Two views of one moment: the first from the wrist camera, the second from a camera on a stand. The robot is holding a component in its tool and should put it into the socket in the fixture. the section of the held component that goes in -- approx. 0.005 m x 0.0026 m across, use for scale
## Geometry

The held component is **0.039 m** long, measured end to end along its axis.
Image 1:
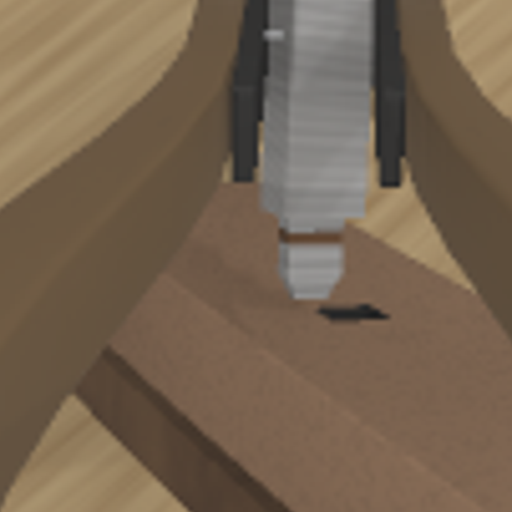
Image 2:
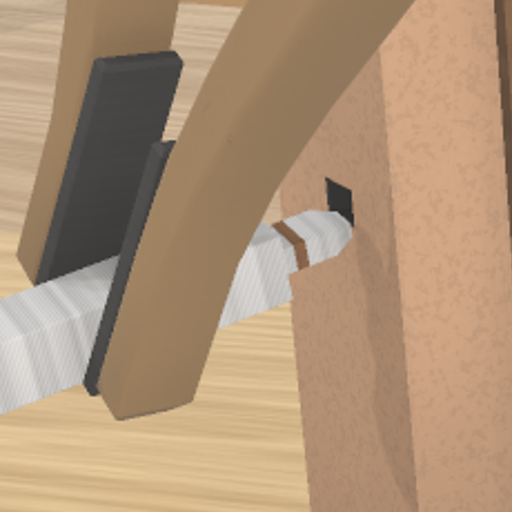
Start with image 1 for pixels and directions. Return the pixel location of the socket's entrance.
(351, 313)
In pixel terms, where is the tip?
(307, 297)
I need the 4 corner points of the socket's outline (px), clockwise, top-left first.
(314, 309), (368, 305), (388, 317), (333, 321)
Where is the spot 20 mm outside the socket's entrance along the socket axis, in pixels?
(381, 98)
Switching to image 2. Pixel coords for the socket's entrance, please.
(339, 202)
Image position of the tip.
(344, 224)
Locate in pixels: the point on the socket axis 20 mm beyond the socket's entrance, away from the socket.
(136, 243)
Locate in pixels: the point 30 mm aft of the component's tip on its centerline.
(38, 342)
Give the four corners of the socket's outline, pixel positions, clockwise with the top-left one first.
(326, 179), (350, 191), (353, 226), (329, 212)
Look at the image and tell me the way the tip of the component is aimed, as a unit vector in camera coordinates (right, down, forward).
[0.87, -0.34, 0.37]
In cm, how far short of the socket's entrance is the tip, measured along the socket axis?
0.14 cm
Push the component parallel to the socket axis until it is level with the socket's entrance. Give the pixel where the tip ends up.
(358, 221)
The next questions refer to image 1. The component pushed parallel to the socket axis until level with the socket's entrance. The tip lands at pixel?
(305, 312)
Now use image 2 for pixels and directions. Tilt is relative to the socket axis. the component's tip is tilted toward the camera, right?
yes
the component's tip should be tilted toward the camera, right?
no
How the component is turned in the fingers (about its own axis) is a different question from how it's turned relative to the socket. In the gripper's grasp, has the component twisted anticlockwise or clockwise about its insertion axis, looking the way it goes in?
Anticlockwise
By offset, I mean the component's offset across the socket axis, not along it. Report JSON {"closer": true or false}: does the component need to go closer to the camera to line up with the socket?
{"closer": false}
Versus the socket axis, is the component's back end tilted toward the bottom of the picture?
yes
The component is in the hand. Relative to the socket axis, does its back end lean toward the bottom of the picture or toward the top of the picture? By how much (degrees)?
down, 9°
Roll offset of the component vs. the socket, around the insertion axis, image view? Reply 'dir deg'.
cw 10
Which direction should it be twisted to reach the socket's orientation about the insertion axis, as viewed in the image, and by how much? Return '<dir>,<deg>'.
counterclockwise,10
